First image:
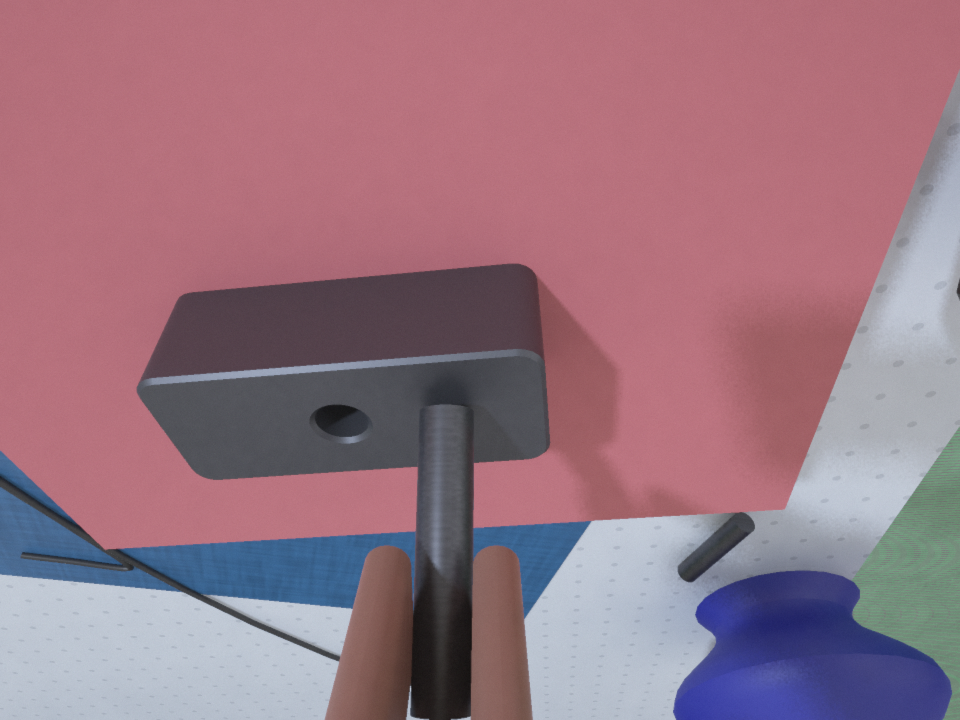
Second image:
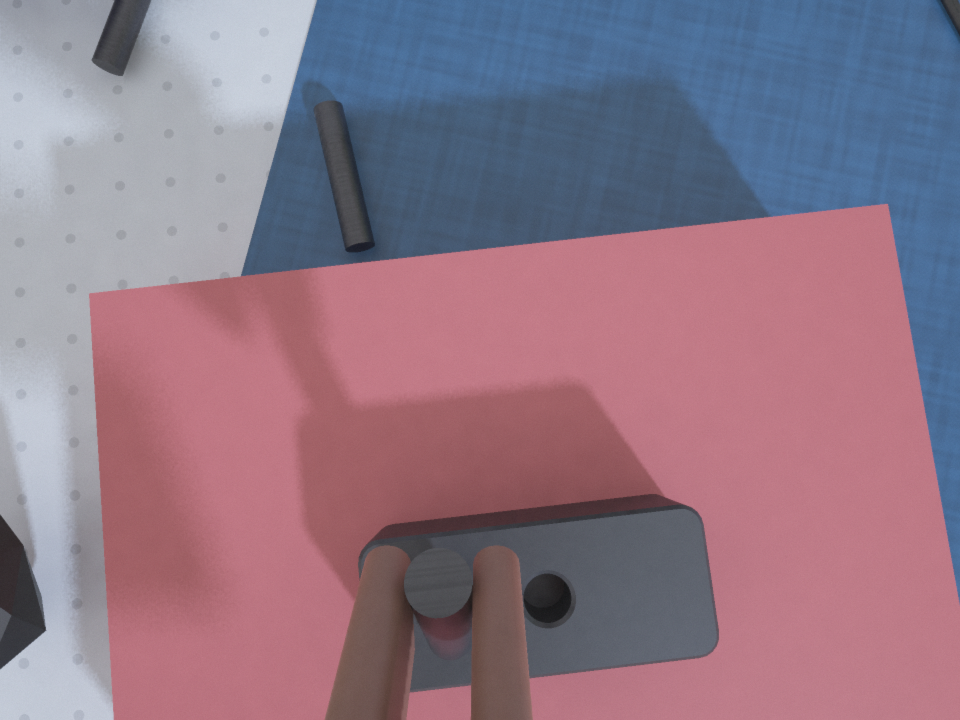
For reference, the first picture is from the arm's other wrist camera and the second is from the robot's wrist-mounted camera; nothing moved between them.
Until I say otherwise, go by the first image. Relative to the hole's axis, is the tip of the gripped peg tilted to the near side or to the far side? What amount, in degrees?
Near side, 24°
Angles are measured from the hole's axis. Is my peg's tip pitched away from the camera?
No.
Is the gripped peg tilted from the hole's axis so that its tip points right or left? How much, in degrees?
Left, 4°
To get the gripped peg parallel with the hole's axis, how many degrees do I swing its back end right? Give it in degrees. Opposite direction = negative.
-4
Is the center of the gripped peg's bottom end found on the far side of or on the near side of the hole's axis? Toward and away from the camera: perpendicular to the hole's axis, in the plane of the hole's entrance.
Near side
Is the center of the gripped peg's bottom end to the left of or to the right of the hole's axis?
Right
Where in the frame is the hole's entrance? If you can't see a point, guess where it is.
x=341, y=424
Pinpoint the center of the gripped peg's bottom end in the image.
x=446, y=411
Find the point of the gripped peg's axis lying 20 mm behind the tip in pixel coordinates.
x=444, y=542
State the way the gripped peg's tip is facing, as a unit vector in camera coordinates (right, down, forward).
[0.00, -0.94, 0.33]
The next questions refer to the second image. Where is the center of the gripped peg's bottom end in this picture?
x=450, y=634
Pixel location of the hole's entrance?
x=547, y=599
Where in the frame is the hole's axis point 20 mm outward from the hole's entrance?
x=560, y=631
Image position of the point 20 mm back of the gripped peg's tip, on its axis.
x=445, y=614
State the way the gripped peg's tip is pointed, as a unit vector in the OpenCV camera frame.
[0.00, 0.50, 0.86]
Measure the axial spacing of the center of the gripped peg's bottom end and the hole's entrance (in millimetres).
2 mm
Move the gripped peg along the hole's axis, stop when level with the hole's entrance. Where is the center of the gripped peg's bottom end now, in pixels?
x=451, y=631
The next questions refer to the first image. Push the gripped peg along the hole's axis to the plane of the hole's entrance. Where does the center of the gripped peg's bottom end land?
x=447, y=402
